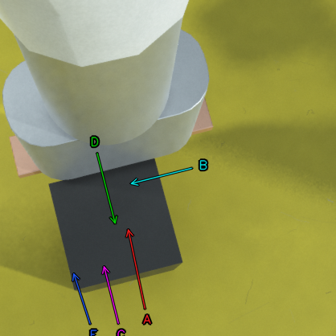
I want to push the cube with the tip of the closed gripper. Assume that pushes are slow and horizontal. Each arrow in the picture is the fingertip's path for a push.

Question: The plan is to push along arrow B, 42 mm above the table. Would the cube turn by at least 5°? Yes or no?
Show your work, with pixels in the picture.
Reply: The push goes from [191, 168] to [131, 183].
In the picture, it goes mostly left.
The center of mass is at [116, 230].
The push's line passes above the center of mass.
Pushing left, above the center of mass, turns it counterclockwise.
Answer: Yes
